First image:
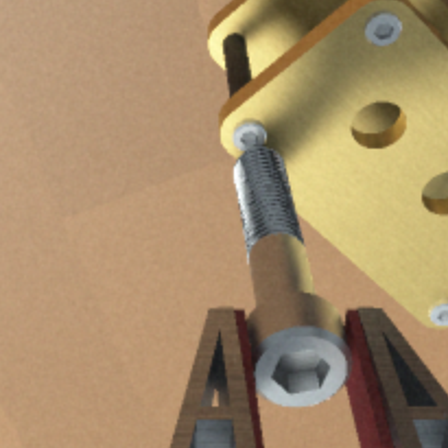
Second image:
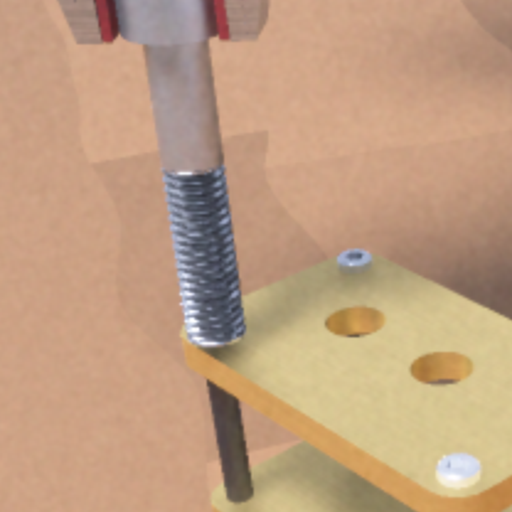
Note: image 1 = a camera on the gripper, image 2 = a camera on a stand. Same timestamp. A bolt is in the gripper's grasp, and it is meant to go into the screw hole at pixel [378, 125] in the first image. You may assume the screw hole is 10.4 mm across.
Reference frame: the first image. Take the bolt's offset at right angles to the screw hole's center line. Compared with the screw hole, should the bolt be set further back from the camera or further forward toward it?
Further forward

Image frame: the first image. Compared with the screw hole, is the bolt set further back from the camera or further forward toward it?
Further back

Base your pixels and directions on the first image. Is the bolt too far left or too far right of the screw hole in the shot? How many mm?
Left, 23.3 mm

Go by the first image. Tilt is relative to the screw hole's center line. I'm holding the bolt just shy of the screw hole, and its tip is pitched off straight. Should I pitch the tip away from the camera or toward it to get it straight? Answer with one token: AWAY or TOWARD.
TOWARD

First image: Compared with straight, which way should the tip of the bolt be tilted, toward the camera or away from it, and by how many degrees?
Toward the camera, 4°
